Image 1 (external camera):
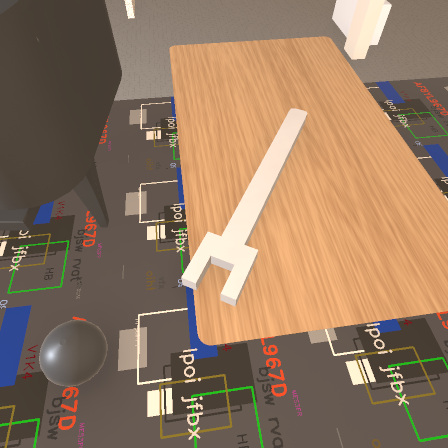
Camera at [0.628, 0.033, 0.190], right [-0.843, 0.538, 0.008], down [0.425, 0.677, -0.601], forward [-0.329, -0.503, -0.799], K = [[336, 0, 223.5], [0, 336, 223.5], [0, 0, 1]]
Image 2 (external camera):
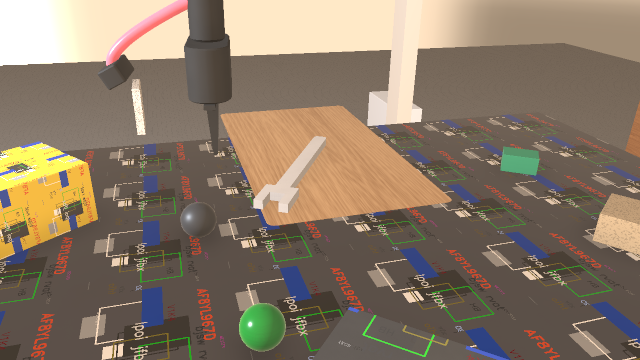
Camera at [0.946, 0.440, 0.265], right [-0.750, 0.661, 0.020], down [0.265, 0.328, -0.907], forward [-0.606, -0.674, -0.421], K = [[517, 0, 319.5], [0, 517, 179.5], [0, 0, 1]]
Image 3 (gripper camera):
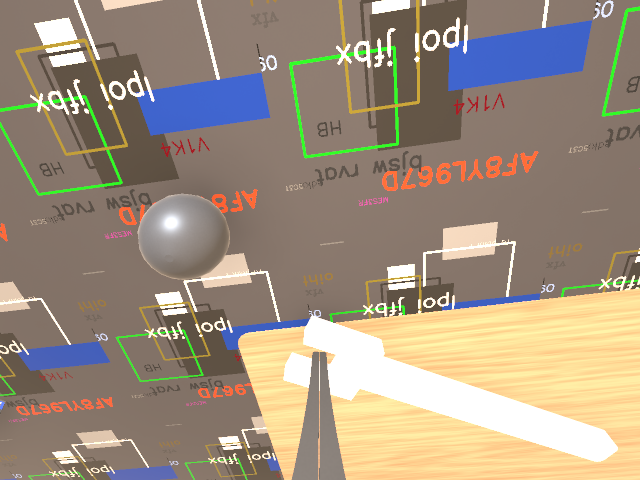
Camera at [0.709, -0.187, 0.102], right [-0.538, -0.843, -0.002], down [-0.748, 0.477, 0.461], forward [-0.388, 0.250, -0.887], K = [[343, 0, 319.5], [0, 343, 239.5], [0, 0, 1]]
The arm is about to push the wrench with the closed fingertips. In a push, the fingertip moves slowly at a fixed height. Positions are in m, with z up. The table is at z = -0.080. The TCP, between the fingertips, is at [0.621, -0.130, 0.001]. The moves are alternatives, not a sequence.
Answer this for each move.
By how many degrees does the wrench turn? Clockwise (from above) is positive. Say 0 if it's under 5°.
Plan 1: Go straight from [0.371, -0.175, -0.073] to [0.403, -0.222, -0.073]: -14
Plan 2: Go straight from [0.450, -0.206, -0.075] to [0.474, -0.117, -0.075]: 0
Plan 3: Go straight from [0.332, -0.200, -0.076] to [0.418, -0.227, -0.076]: -19
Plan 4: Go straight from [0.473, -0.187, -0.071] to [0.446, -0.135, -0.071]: 16
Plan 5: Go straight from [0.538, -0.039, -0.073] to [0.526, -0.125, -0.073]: 14
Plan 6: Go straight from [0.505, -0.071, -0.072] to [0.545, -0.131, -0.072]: 20
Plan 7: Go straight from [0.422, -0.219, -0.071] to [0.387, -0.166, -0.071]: 17
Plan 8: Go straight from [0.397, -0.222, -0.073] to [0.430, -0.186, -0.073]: 0
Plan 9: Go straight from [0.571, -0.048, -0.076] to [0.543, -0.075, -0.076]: 0
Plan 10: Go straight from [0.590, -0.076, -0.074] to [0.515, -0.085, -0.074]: -8
